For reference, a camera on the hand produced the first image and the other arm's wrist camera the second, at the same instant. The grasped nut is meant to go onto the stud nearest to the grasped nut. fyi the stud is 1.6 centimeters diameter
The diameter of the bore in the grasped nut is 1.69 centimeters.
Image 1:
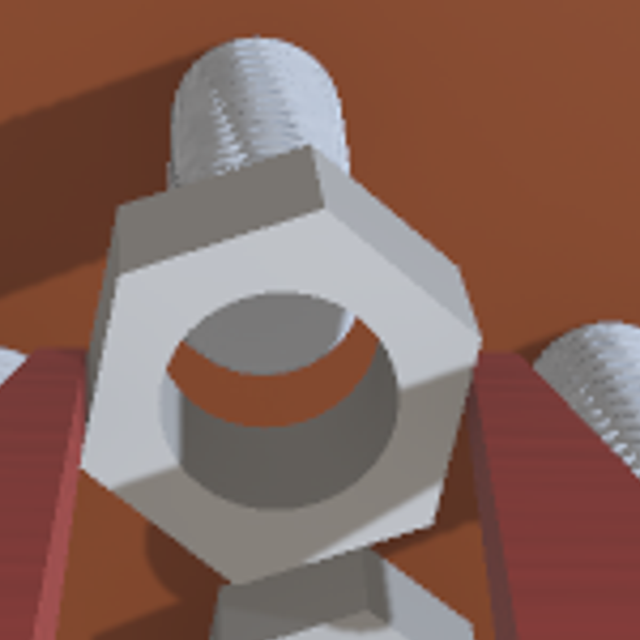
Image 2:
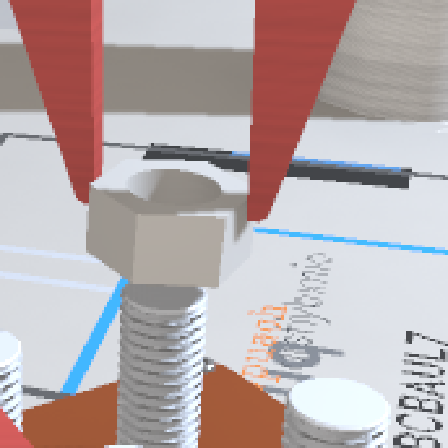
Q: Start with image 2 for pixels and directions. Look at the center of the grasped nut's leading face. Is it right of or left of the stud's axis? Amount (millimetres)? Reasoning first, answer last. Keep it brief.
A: Leading end at (167, 254), stud at (164, 291)
Gap along the axis ≈ 7.6 mm
Pushed straight on, it lands at (165, 291)
Its miss has a component of 1.0 px right
Scale that way ≈ 5.56 px/mm
Offset = 1.0 / 5.56 = 0.2 mm
=> right, 0.2 mm
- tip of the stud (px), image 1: (264, 288)
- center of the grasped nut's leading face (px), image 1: (268, 326)
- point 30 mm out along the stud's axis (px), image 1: (272, 466)
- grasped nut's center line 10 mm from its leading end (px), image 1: (276, 381)
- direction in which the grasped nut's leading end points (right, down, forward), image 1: [-0.06, -0.40, 0.92]
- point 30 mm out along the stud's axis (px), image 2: (171, 140)
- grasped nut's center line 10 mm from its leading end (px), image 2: (171, 205)
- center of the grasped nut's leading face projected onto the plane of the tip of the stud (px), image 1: (266, 286)

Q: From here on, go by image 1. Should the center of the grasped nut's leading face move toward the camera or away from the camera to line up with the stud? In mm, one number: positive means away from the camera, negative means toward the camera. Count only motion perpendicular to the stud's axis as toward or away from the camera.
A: 0.2
